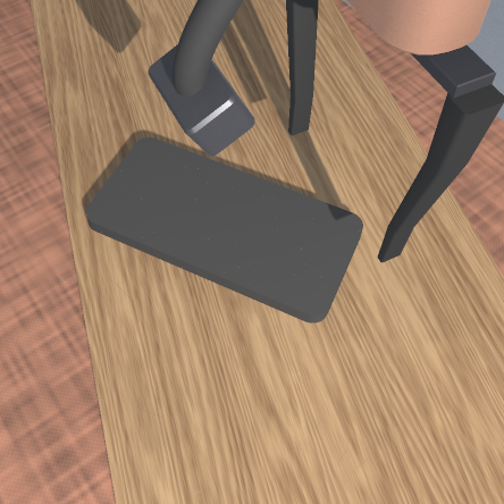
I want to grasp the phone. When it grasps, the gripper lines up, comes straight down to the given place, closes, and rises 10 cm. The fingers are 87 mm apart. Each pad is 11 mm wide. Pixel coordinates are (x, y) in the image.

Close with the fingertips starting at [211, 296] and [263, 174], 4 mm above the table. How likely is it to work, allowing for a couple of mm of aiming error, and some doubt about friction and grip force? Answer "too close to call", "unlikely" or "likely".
likely
